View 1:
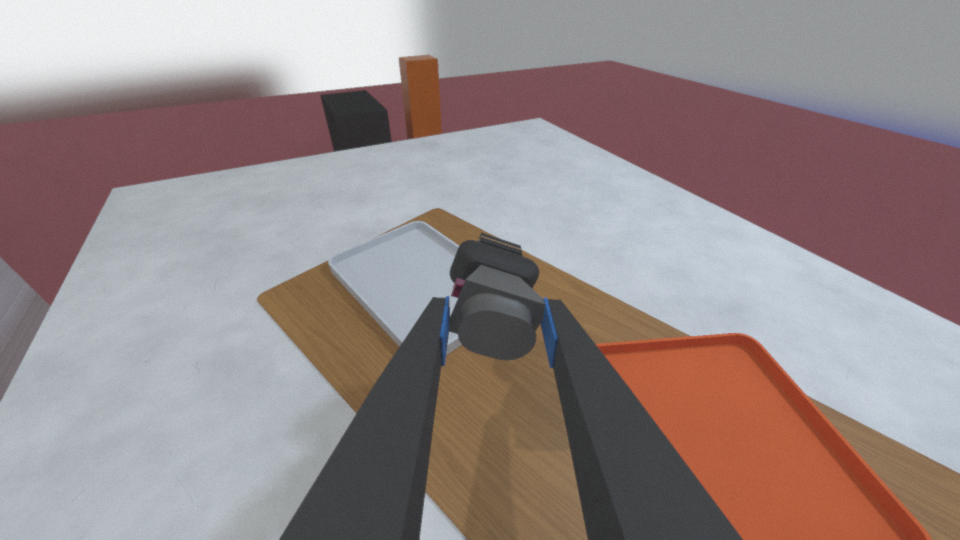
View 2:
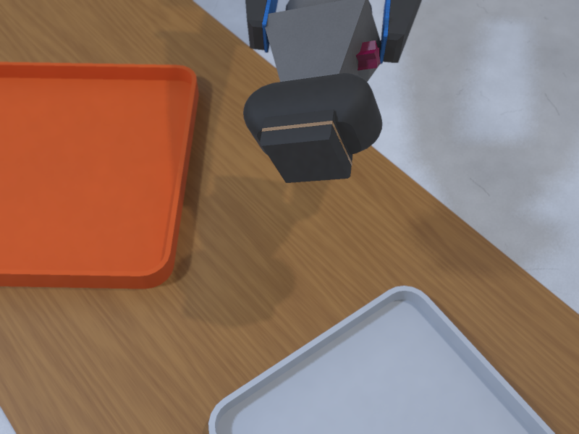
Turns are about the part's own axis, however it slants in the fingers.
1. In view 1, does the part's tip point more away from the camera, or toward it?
away
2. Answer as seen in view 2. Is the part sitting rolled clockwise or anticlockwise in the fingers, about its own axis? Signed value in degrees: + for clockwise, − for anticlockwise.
-19
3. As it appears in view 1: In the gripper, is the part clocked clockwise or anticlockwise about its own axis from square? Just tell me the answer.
clockwise
